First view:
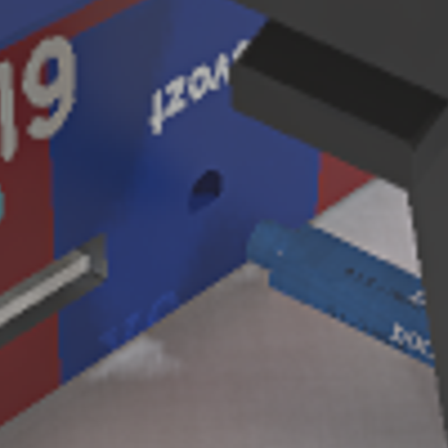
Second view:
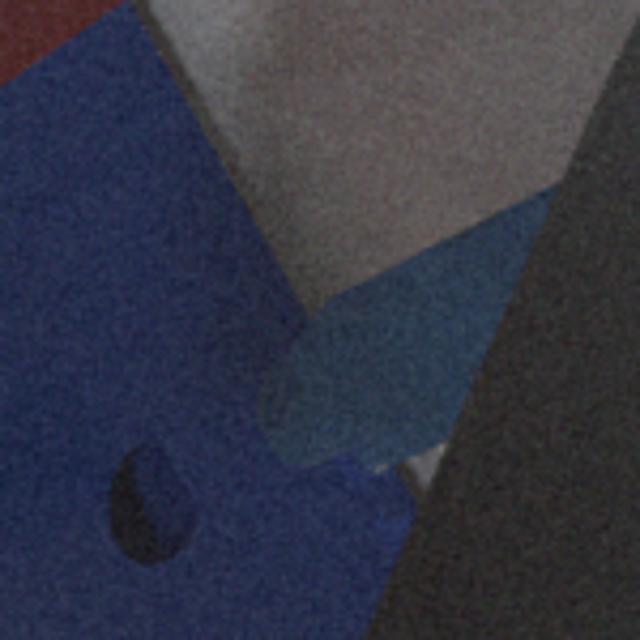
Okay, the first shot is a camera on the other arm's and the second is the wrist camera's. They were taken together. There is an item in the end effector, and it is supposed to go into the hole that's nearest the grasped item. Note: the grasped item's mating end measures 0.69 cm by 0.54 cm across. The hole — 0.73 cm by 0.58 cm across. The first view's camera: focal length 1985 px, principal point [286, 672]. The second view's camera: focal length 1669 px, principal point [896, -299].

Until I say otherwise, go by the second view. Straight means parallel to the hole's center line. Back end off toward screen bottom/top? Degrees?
Toward screen top, 9.8°
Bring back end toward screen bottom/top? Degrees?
Toward screen bottom, 9.8°
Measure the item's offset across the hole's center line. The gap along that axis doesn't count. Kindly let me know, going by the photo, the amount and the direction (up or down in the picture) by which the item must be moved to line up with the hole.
Down, 3 mm
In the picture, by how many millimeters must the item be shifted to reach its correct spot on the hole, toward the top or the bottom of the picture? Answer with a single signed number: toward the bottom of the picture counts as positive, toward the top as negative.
+3 mm
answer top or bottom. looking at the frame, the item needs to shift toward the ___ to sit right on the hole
bottom
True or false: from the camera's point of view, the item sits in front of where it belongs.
False
